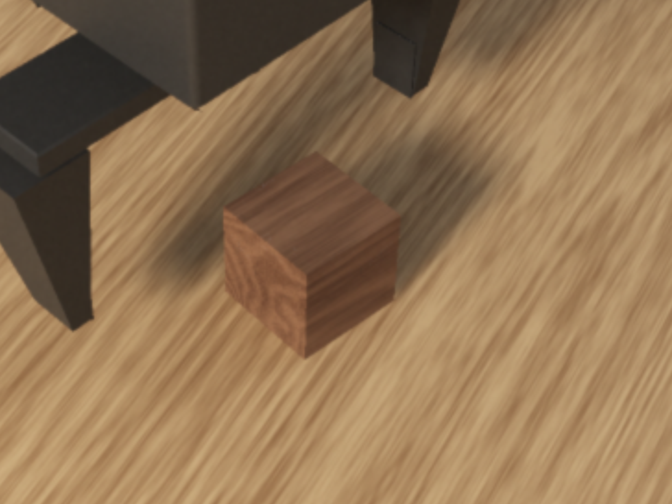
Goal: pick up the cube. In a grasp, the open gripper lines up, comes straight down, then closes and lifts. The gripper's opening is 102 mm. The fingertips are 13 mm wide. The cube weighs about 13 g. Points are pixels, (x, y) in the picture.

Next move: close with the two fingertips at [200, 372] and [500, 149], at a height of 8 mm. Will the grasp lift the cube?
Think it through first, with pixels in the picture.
Way in: clear.
The fingers overlap it by 20 mm from their tips.
Width at the pads: 28 mm
Once gripped, the pads press on it head-on.
Weight: about 13 g
Center of mass: [310, 254], 4 mm horizontally from the middle of where it's gripped
The pads can hold that.
Answer: Yes.
